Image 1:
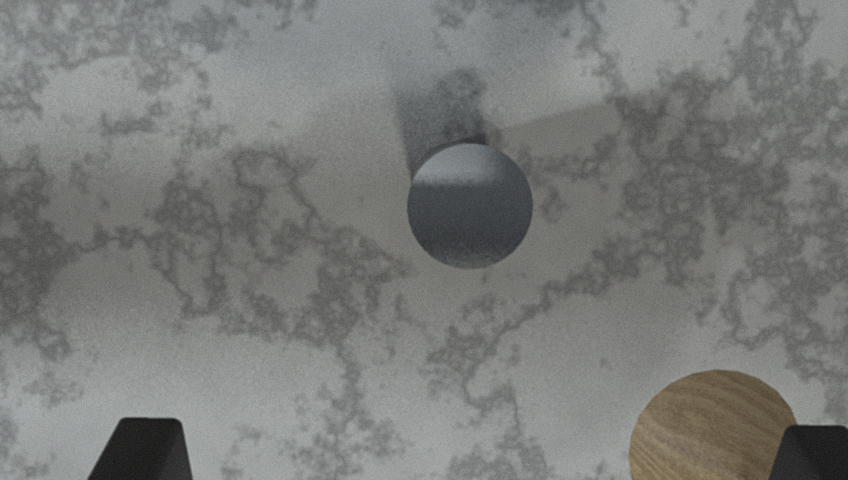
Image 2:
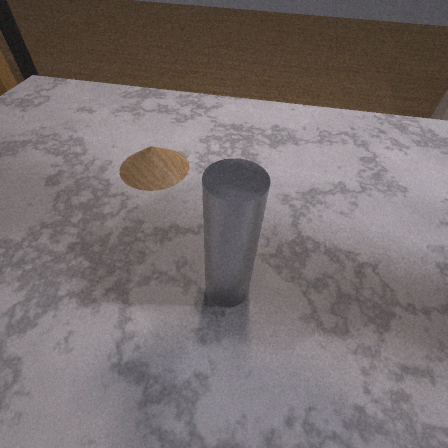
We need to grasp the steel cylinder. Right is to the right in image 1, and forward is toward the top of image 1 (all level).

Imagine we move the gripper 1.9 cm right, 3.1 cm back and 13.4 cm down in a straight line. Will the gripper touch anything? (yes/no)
no
